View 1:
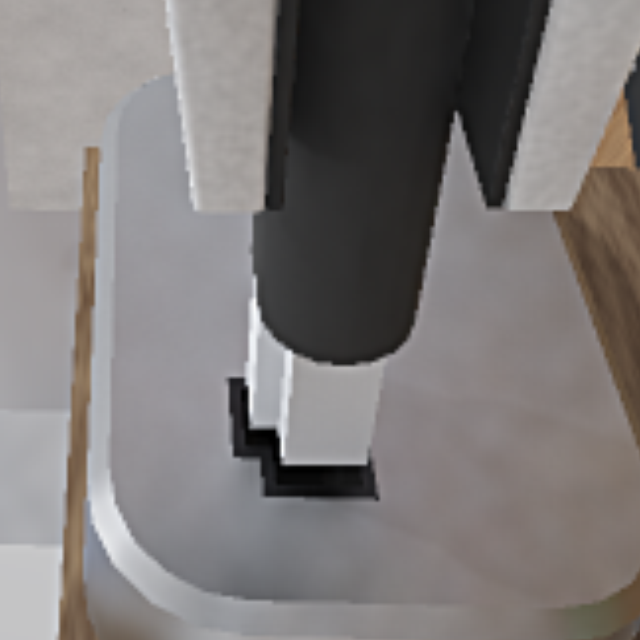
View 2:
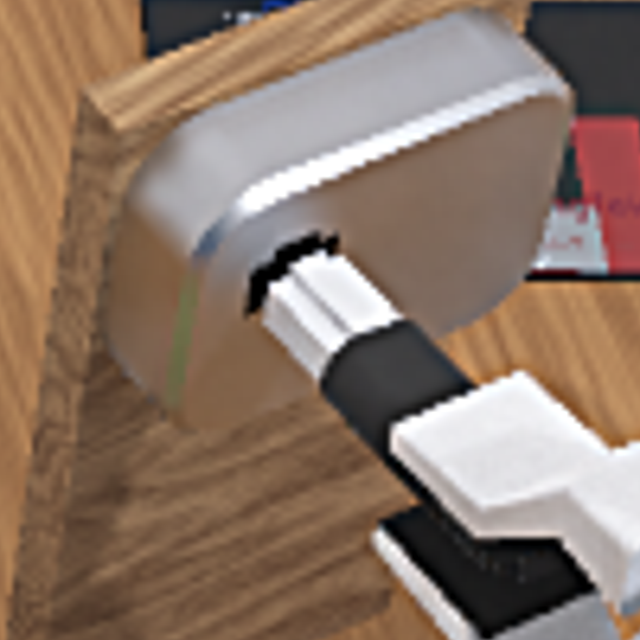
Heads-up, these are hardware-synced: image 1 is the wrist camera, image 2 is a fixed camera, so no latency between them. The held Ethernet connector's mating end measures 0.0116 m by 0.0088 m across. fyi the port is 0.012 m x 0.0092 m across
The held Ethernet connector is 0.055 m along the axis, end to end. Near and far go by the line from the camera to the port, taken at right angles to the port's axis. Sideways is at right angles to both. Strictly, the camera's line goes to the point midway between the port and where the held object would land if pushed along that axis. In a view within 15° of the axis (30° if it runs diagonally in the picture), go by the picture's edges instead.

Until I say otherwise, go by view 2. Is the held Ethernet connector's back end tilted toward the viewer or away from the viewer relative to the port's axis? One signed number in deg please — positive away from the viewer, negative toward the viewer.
-3.3

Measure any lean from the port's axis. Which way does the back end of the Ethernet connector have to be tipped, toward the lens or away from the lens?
Away from the lens

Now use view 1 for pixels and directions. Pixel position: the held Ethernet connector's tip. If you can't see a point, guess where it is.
(316,402)

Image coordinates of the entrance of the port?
(311,419)

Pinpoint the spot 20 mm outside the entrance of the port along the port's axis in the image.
(347,254)

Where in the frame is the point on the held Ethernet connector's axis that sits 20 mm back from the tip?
(336,234)

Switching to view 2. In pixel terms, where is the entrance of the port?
(291,275)

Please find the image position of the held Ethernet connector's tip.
(301,288)

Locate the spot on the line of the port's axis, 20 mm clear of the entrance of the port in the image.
(380,374)

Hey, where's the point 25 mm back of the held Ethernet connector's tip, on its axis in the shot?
(412,406)

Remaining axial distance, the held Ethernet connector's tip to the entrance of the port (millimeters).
2.5 mm

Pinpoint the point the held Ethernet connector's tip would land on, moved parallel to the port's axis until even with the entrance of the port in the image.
(290,275)

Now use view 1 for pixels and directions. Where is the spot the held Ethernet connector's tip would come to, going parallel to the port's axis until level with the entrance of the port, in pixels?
(312,421)
